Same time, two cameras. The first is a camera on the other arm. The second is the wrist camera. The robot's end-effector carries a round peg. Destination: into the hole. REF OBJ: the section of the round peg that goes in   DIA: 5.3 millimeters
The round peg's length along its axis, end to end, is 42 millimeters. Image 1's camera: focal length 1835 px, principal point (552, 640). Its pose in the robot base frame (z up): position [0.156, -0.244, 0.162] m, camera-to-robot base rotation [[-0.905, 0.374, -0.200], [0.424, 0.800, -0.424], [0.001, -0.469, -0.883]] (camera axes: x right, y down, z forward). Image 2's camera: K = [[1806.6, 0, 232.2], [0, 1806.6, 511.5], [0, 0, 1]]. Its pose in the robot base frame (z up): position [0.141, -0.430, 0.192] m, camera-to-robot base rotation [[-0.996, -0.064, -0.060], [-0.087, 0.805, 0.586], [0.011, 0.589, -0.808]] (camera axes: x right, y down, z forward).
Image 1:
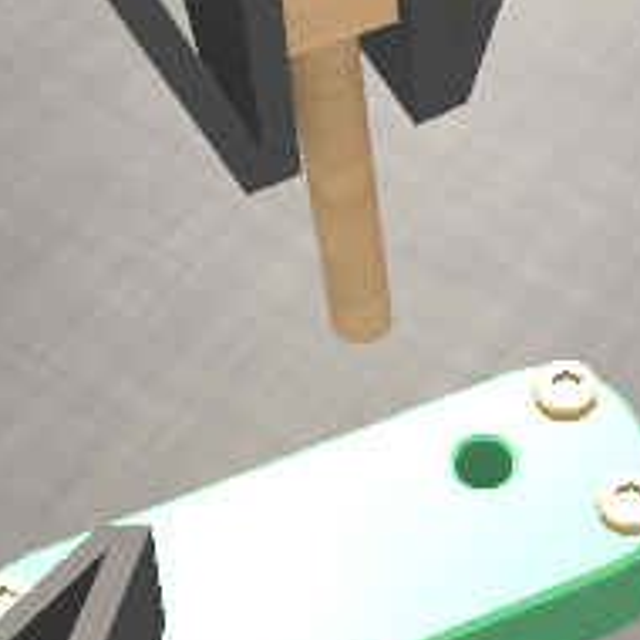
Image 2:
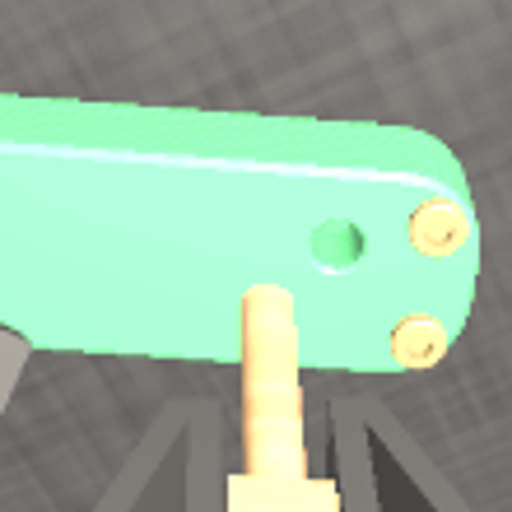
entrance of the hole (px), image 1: (483, 462)
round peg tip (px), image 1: (361, 319)
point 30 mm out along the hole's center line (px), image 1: (472, 262)
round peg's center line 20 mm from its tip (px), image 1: (338, 158)
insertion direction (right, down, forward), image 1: [0.00, 0.47, 0.88]
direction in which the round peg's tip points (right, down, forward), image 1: [0.00, 0.47, 0.88]
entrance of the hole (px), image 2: (337, 248)
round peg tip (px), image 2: (266, 308)
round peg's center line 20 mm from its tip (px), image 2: (271, 418)
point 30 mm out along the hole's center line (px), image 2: (354, 392)
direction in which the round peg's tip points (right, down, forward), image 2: [-0.01, -0.59, 0.81]
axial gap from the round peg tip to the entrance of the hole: 22 mm
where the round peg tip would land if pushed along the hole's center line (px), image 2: (261, 206)
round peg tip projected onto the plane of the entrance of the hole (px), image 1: (382, 461)
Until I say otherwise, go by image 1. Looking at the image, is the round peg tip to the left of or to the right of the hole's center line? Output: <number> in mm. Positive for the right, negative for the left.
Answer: -10
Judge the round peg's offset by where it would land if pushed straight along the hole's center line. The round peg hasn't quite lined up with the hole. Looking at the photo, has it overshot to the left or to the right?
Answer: It has overshot to the left.
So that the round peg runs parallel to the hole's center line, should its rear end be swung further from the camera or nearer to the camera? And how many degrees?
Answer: 0°
